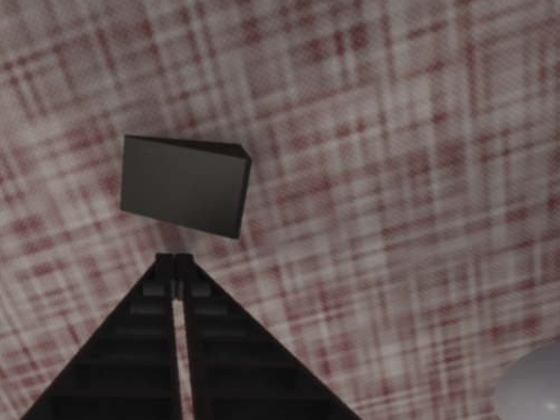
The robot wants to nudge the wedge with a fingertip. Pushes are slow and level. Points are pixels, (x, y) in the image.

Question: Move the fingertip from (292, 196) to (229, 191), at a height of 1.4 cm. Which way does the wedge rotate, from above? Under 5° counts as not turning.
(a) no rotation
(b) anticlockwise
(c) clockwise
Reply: a
